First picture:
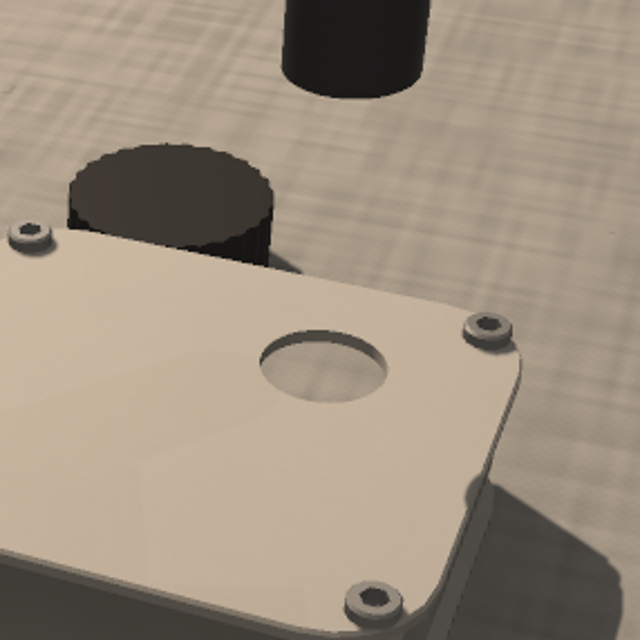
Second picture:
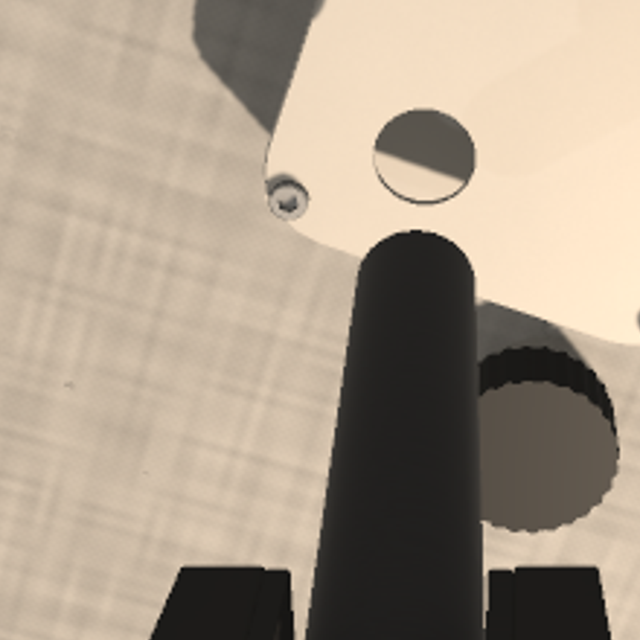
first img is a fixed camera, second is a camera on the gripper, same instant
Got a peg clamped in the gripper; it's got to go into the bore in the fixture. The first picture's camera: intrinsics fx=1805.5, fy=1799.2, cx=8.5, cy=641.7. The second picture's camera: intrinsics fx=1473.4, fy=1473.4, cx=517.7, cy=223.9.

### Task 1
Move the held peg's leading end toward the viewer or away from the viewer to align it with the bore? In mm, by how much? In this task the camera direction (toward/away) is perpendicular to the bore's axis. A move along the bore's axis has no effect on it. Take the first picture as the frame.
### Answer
Toward, 3.2 mm

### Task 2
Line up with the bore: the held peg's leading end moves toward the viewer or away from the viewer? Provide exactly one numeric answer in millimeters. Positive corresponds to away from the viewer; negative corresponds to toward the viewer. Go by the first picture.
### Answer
-3.2

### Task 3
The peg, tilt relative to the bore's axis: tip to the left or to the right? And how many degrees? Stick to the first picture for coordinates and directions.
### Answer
Right, 1°
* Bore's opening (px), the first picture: (323, 365)
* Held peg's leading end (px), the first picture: (351, 66)
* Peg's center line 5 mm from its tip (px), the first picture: (355, 21)
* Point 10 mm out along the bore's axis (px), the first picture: (332, 292)
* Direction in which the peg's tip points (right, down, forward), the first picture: [0.04, 0.73, 0.69]
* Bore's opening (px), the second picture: (424, 157)
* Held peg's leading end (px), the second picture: (416, 284)
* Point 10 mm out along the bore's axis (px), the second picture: (421, 183)
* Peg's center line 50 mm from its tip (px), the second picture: (402, 519)
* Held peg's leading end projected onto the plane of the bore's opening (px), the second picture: (428, 178)
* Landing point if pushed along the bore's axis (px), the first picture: (317, 349)

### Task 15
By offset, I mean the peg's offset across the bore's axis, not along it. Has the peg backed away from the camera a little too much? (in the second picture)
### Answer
Yes

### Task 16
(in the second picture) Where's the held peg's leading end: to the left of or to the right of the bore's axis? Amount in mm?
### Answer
Right, 0.9 mm

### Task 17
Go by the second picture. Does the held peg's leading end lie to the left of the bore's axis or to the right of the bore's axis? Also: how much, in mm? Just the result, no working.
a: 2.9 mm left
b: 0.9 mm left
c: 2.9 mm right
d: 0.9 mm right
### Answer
d
